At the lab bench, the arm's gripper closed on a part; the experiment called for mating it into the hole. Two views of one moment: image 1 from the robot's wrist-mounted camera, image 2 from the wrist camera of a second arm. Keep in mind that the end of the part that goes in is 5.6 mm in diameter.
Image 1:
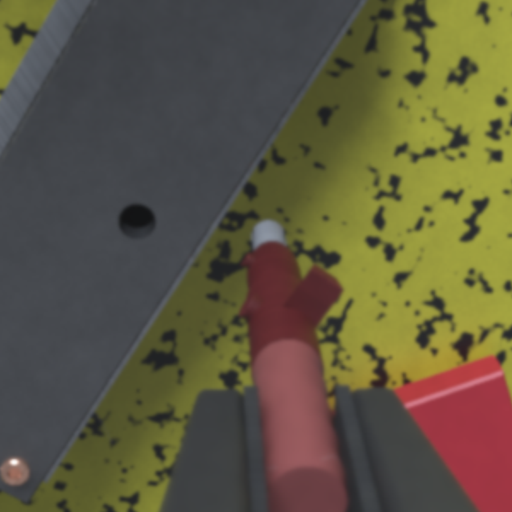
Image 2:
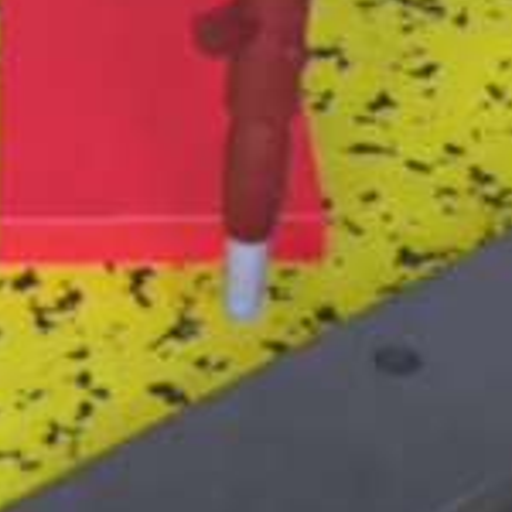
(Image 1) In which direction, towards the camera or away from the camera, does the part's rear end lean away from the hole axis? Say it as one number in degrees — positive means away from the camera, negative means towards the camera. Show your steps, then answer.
If it were straight, the part would be seen about 20° from end-on
It's seen about 18° from end-on
Its rear end leans 20 - 18 = 2° towards the camera, so its leading end points away from the camera
Final answer: -2
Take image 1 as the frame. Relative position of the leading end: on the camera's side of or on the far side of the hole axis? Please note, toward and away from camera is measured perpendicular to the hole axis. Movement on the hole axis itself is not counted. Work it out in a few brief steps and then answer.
Image 1: leading end at (267, 233), hole at (137, 221)
Image 2: leading end at (239, 310), hole at (396, 360)
Let g be the gap along the axis, d the offset away from image 1's camera, and s the offset to the right in image 1
s ≈ 21.8 mm
In image 1 it looks 0.9 mm out along the axis: 0.31 g + 0.94 d - 0.17 s = 0.9
In image 2 it looks 4.1 mm out along the axis: 0.79 g + 0.62 d + 0.01 s = 4.1
Solving: g = 1.4 mm, d = 4.4 mm
Final answer: far side
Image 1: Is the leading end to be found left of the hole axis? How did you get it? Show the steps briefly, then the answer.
Leading end at (267, 233), hole at (137, 221)
Gap along the axis ≈ 1.4 mm
Pushed straight in, it lands at (267, 231)
Its miss has a component of 128.2 px right
Scale that way ≈ 5.88 px/mm
Offset = 128.2 / 5.88 = 21.8 mm
Final answer: no
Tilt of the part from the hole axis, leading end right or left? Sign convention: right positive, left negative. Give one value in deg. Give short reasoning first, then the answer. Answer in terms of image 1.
Leading end at (267, 233)
50 mm back along its center line: (284, 351)
If it were straight, that would be at (301, 357)
The difference has a component of 16.2 px left
At about 7.65 px/mm, that's 16.2 / 7.65 = 2.1 mm
Its rear end leans asin(2.1 / 50) = 2° that way, so its leading end points right
Final answer: 2
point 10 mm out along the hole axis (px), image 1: (136, 241)
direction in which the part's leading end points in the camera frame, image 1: [-0.03, -0.35, 0.94]
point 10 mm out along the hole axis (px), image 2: (404, 299)
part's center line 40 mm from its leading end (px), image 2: (266, 47)
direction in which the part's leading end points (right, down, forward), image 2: [-0.08, 0.68, 0.73]
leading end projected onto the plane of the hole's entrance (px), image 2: (239, 319)
